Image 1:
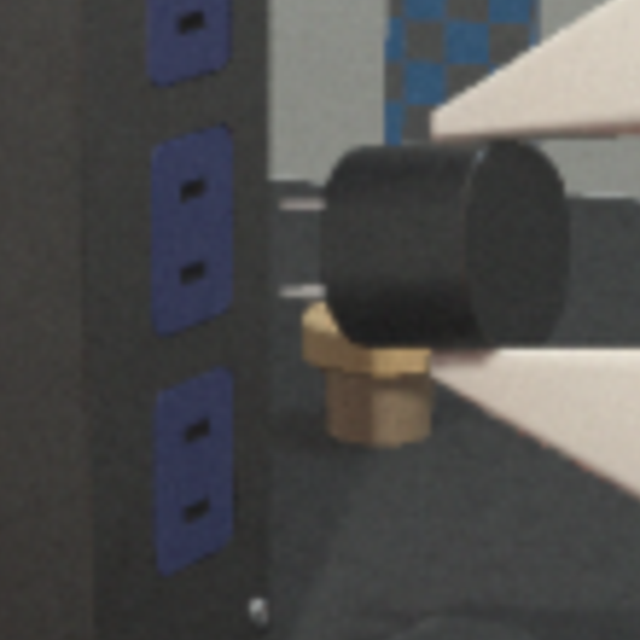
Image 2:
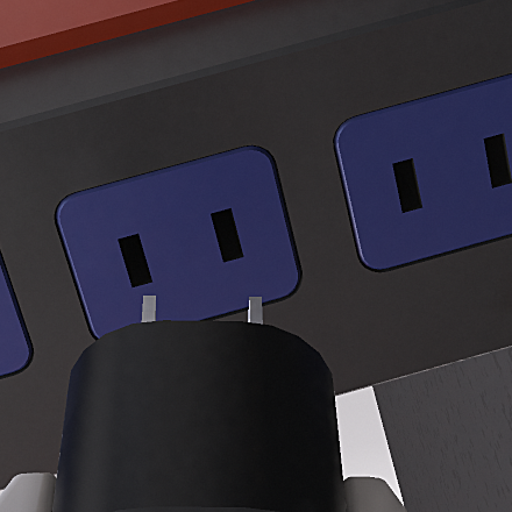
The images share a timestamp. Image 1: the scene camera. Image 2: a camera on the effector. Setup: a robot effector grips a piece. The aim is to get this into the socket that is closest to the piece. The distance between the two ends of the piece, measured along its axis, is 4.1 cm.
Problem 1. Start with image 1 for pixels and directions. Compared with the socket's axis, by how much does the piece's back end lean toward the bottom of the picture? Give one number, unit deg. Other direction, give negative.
-7

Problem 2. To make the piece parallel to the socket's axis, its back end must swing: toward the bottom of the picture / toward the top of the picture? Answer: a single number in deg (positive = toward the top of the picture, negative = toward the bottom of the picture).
-7

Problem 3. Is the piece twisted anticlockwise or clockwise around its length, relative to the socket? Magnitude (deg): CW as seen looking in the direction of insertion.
13 degrees clockwise

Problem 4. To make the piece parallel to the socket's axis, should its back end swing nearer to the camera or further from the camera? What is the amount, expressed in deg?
11 degrees further

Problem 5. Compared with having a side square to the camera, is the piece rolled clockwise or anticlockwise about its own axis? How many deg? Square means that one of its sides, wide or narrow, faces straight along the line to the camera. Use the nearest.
Can't tell exactly from this view: somewhere between 18 degrees clockwise and 11 degrees anticlockwise. I'd look again from closer, or from another side.

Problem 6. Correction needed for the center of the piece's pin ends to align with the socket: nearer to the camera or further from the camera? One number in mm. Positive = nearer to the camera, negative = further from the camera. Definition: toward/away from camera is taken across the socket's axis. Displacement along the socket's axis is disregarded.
0.2
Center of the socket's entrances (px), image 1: [193, 231]
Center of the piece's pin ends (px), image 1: [293, 249]
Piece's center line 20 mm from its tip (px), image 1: [399, 247]
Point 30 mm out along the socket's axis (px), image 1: [368, 256]
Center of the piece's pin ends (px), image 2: [202, 313]
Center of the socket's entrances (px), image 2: [181, 248]
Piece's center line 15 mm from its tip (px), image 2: [201, 404]
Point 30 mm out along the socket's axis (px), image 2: [210, 373]
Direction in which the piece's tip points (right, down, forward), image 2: [0.00, -0.52, 0.85]
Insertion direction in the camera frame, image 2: [-0.13, -0.35, 0.93]
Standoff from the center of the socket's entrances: 17.3 mm
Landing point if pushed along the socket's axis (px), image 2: [186, 246]
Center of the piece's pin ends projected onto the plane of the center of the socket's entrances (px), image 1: [193, 235]

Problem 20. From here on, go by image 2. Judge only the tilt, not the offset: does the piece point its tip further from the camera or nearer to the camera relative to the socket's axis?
Nearer
